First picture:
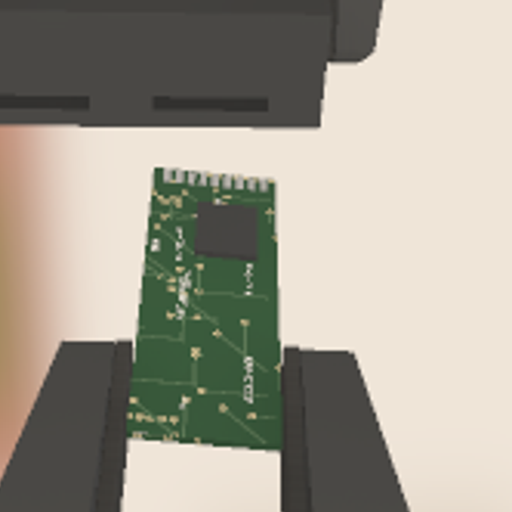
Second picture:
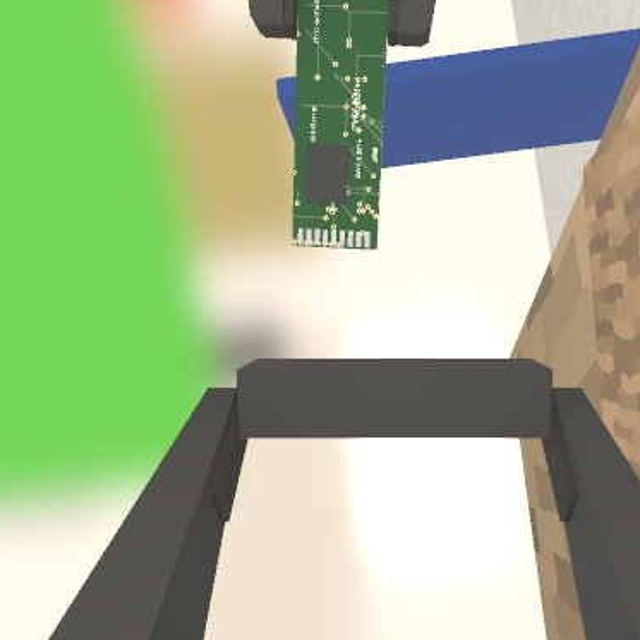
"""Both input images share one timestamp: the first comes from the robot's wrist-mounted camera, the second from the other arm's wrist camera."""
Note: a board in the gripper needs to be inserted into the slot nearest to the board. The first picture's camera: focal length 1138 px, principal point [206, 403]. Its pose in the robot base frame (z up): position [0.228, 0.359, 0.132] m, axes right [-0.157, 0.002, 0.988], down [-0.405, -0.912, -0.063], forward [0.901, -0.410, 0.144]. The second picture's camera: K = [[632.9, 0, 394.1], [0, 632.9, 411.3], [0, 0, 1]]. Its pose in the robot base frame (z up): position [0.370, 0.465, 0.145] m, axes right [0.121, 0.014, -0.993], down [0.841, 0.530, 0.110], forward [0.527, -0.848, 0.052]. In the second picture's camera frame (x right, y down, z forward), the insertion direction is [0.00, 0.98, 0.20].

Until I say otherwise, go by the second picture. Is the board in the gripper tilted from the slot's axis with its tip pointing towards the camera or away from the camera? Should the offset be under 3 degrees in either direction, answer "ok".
ok
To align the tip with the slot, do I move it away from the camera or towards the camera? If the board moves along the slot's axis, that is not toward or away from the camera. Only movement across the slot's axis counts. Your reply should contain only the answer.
away
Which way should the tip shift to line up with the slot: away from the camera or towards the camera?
away
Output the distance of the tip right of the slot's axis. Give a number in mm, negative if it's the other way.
0.1
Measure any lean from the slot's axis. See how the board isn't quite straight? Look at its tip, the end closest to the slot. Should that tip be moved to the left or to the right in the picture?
Right
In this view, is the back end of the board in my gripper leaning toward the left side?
No
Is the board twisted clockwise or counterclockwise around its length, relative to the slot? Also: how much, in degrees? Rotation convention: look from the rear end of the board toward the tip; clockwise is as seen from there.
clockwise, 4 degrees
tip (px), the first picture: [214, 176]
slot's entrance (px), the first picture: [210, 104]
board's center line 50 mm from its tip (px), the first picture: [206, 384]
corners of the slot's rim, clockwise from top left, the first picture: [152, 96], [268, 97], [267, 111], [152, 110]
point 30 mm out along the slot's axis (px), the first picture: [216, 198]
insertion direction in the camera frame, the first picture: [-0.03, -0.71, 0.71]
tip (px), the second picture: [334, 247]
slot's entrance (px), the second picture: [336, 360]
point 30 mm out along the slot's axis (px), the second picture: [334, 237]
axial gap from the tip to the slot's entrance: 27.5 mm
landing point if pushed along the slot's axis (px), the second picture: [336, 361]
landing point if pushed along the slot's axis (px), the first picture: [209, 91]
